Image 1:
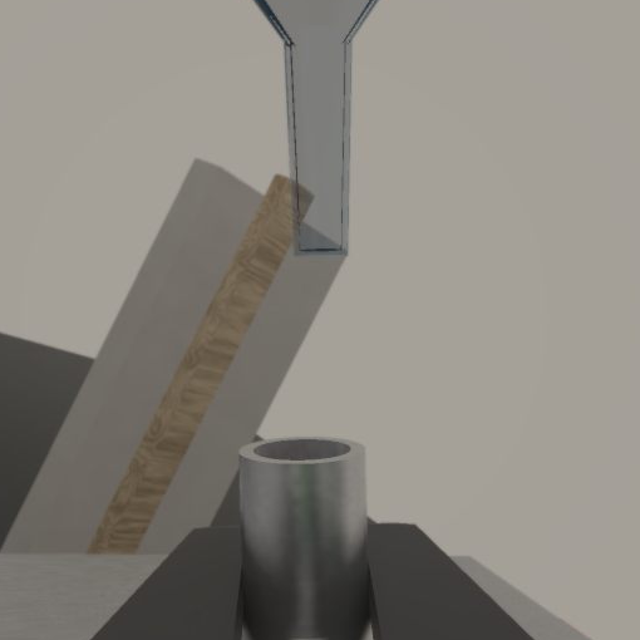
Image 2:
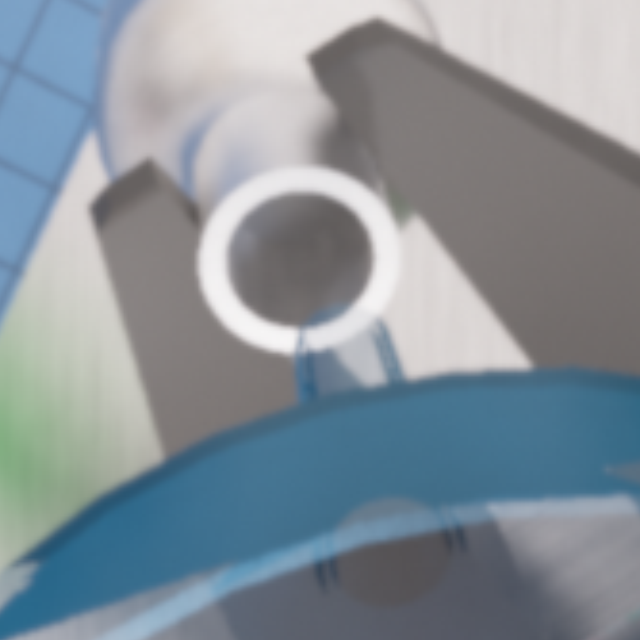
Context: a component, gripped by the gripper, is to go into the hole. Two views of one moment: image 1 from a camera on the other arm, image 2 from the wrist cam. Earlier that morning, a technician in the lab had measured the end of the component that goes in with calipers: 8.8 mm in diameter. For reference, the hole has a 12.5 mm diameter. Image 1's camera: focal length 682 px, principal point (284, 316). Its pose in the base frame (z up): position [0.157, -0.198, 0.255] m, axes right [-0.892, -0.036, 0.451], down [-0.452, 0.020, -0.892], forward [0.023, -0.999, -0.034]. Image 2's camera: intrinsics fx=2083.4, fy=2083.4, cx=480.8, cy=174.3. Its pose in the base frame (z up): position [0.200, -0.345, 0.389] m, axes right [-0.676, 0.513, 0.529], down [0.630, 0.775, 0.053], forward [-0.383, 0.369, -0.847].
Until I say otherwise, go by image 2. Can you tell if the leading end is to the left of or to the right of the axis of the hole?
right
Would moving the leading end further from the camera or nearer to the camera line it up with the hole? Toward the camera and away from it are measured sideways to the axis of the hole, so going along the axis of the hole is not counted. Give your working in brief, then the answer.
Image 2: leading end at (343, 350), hole at (300, 260)
Image 1: leading end at (320, 256), hole at (302, 449)
Let g be the gap along the axis, d the offset away from image 2's camera, and s the offset to the right in image 2
s ≈ 2.0 mm
In image 2 it looks 6.7 mm out along the axis: 0.39 g + 0.92 d - 0.01 s = 6.7
In image 1 it looks 24.4 mm out along the axis: 0.98 g - 0.19 d - 0.09 s = 24.4
Solving: g = 24.5 mm, d = -3.1 mm
=> further
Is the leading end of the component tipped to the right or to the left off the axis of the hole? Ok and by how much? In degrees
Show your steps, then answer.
Leading end at (343, 350)
30 mm back along its center line: (395, 574)
If it were straight, that would be at (387, 575)
The difference has a component of 7.3 px to the right
At about 17.74 px/mm, that's 7.3 / 17.74 = 0.4 mm
Its tail end leans asin(0.4 / 30) = 1° that way, so its leading end points to the left
=> left, 1°
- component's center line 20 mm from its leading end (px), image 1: (318, 100)
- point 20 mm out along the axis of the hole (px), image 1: (297, 291)
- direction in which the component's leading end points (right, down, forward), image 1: [0.02, 1.00, 0.03]
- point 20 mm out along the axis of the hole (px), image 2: (318, 367)
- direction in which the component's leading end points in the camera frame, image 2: [-0.16, -0.34, 0.93]
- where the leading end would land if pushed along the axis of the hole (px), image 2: (318, 221)
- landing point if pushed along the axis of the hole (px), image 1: (325, 445)
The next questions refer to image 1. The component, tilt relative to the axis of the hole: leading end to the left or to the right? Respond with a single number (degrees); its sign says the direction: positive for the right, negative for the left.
-1
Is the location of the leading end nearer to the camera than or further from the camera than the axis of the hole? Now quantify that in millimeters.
further, 2.1 mm
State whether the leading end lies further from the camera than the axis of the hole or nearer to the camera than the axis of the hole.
further
